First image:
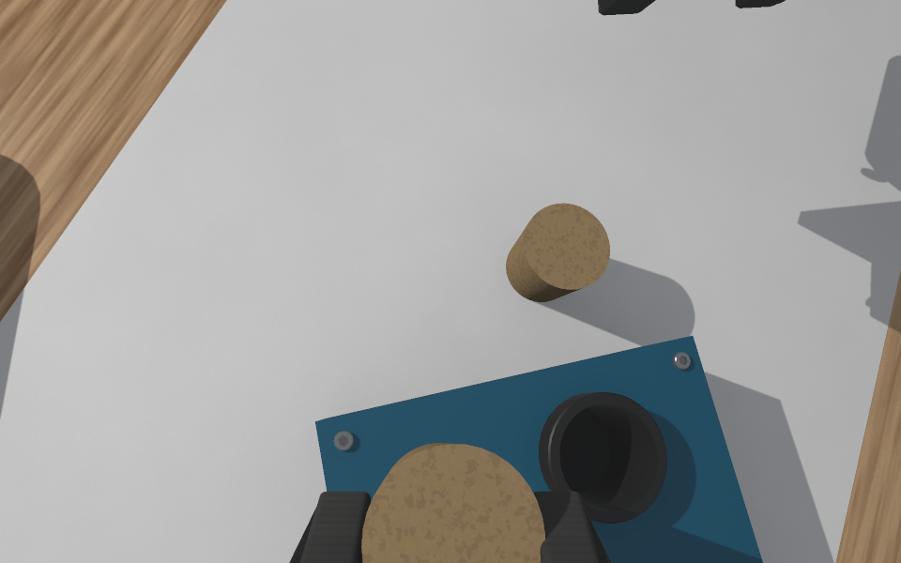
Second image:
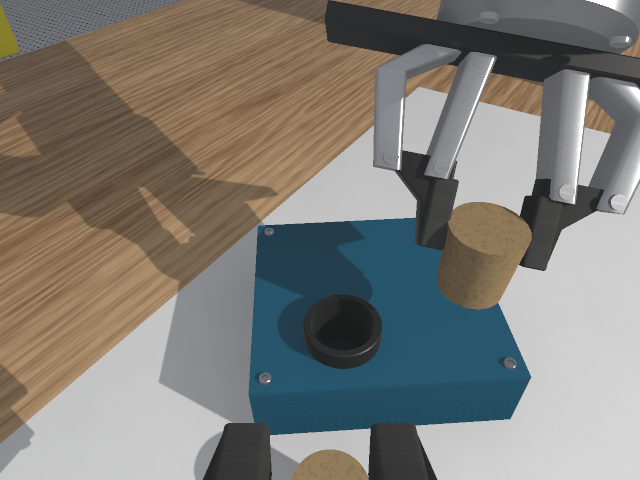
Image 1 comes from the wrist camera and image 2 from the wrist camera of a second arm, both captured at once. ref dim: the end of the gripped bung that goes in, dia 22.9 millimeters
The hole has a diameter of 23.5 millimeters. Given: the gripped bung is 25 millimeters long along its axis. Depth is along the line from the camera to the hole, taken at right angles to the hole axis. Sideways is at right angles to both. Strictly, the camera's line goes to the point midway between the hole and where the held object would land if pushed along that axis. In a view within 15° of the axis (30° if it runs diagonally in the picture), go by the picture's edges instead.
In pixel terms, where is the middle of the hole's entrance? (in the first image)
x=609, y=456

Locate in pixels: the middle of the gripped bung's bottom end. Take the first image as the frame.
x=439, y=506

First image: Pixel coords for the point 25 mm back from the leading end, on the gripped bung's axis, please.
x=454, y=539

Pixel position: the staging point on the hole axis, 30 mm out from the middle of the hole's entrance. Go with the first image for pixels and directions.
x=683, y=472

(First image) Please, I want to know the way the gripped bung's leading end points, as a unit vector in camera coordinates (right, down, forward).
[-0.10, 0.23, 0.97]

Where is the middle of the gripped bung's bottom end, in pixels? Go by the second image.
x=469, y=284

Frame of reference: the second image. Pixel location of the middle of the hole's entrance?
x=342, y=323

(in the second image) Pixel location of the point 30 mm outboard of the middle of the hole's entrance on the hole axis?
x=344, y=264

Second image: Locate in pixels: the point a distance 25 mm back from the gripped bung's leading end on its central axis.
x=489, y=227

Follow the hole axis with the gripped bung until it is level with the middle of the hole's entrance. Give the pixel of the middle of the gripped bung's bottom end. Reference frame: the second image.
x=458, y=323

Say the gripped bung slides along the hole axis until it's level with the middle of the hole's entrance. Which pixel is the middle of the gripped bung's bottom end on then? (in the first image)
x=427, y=488

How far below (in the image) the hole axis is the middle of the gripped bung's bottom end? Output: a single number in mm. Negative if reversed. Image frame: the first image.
22

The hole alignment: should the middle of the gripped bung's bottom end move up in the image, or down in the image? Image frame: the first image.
Up

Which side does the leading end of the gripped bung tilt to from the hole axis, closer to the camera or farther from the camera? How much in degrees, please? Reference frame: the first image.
Farther, 2°

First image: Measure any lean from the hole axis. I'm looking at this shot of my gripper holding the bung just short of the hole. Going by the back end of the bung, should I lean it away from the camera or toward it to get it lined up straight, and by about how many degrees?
Away from the camera, 2°

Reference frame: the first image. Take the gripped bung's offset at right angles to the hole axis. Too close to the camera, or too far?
Too close.

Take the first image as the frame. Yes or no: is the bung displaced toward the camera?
Yes
